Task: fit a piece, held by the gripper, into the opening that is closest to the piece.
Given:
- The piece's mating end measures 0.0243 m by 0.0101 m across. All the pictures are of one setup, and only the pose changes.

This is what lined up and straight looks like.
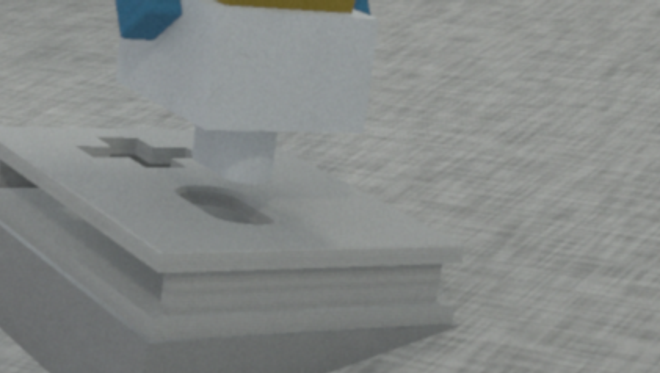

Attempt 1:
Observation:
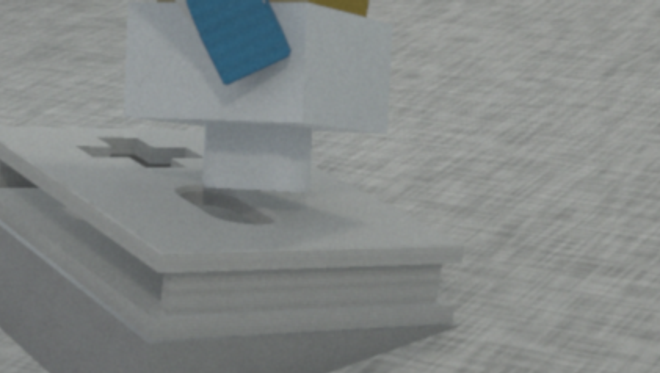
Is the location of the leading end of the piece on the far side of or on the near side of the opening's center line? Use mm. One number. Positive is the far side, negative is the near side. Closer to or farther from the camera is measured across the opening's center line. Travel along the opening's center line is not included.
0
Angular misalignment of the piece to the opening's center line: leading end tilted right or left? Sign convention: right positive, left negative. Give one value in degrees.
4
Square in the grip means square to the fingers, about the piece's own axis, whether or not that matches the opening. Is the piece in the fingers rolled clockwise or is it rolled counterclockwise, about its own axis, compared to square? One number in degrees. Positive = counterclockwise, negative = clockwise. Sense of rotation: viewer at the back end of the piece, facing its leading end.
-27
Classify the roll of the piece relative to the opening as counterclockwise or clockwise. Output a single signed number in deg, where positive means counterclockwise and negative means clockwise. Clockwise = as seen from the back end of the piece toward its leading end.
29
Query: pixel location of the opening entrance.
(227, 204)

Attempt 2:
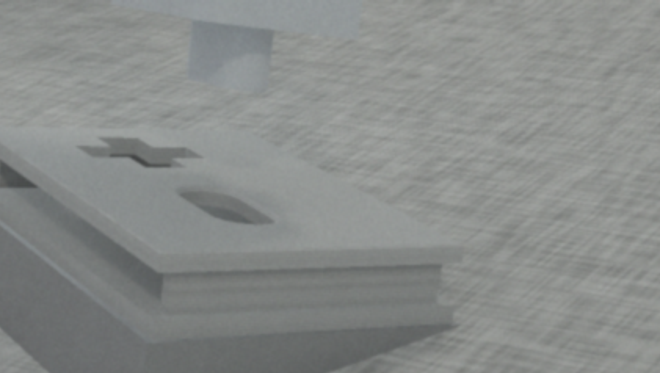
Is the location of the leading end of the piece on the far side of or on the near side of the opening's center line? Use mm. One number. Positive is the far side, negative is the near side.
12
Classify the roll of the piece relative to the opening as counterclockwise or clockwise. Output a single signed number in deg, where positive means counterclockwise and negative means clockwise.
2
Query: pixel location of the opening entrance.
(227, 204)

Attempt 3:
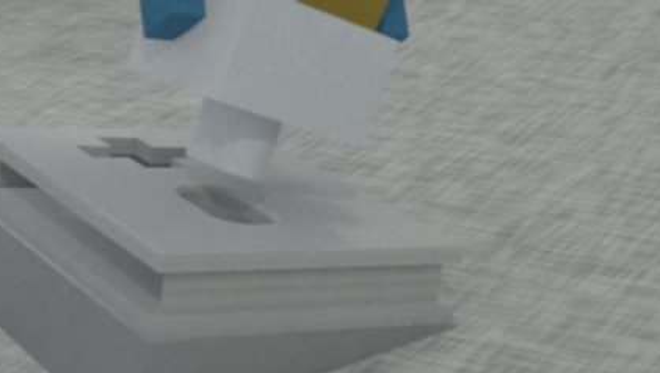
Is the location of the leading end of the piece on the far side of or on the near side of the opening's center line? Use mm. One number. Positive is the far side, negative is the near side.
3
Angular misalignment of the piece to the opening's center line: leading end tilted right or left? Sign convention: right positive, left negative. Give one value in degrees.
-11
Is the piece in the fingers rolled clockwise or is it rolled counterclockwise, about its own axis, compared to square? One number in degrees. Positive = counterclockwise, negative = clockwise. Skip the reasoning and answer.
0
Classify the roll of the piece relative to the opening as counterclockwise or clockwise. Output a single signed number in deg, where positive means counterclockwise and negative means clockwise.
0
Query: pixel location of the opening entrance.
(227, 204)

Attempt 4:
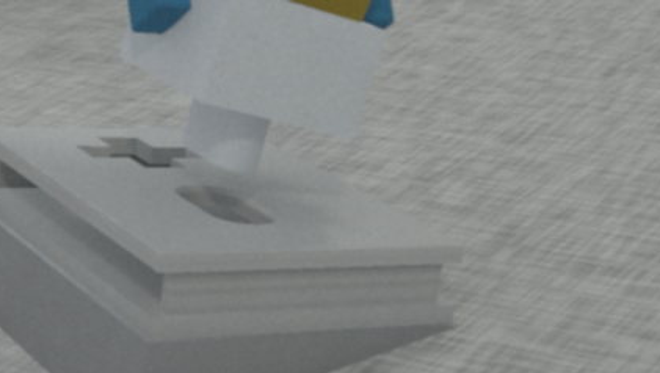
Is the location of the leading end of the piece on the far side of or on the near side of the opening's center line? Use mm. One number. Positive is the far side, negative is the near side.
5
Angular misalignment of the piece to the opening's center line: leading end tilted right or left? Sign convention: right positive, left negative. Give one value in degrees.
-10
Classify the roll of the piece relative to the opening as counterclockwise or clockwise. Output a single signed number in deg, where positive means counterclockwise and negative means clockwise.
-1
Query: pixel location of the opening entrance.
(227, 204)
